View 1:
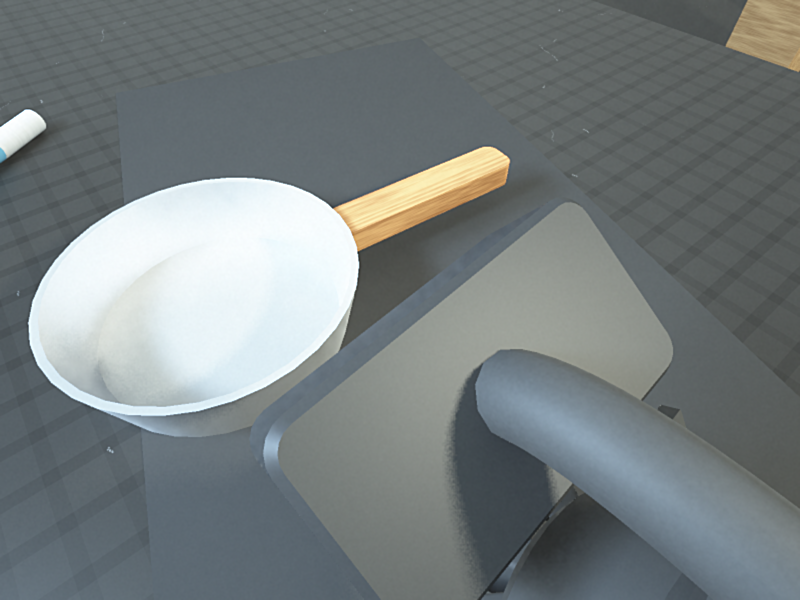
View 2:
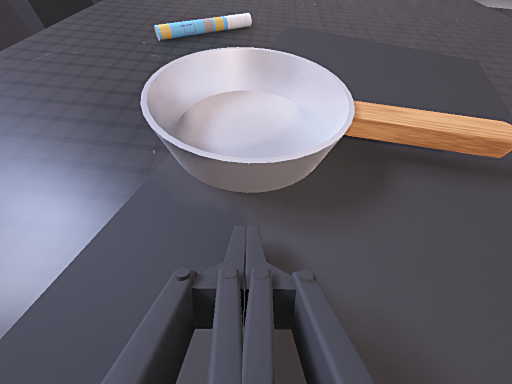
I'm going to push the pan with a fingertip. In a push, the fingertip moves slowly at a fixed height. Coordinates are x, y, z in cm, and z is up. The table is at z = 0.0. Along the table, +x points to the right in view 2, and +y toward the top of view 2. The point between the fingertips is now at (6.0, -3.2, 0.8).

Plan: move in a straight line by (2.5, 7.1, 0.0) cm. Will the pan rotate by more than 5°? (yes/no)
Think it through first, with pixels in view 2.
The push goes from (246, 240) to (282, 149).
In view 2, it goes mostly up.
The center of mass is at (260, 120). Projected to the push's height, it's at (259, 125).
The push's line passes right of the center of mass.
Pushing up, right of the center of mass, turns it counterclockwise.
Answer: yes

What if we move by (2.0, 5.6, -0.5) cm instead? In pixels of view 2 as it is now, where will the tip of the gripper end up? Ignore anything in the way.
(275, 169)

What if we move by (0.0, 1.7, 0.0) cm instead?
(246, 213)
